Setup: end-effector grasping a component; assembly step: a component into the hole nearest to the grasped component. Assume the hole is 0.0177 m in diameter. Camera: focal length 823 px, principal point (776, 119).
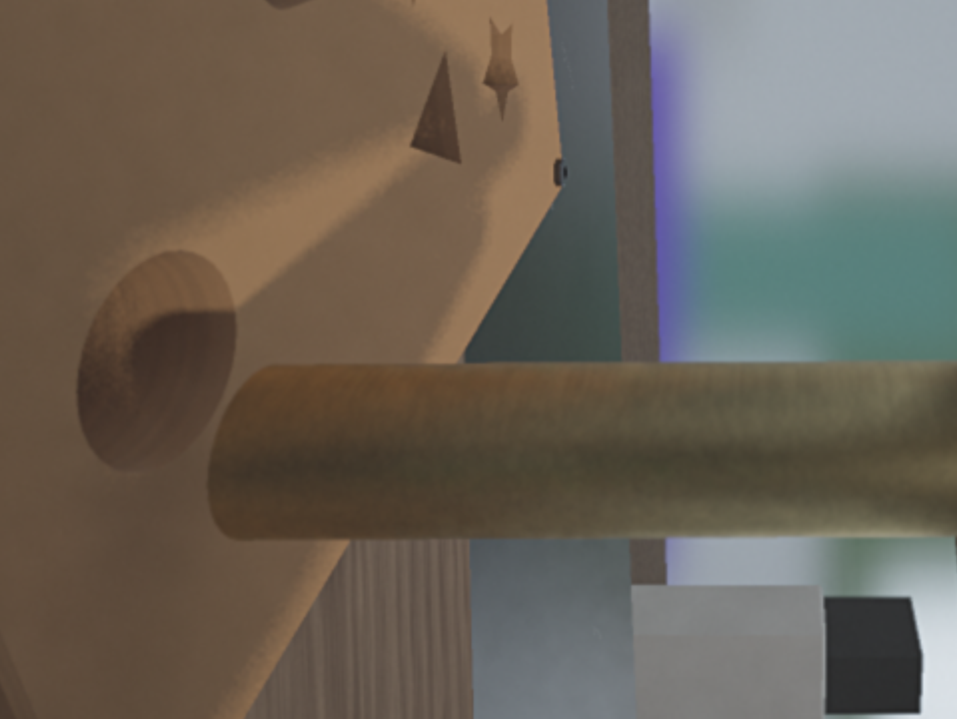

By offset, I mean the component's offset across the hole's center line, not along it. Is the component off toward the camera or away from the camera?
away from the camera
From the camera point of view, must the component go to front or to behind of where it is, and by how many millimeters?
To front, 2.8 mm
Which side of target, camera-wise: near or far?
Far.
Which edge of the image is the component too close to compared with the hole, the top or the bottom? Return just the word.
bottom
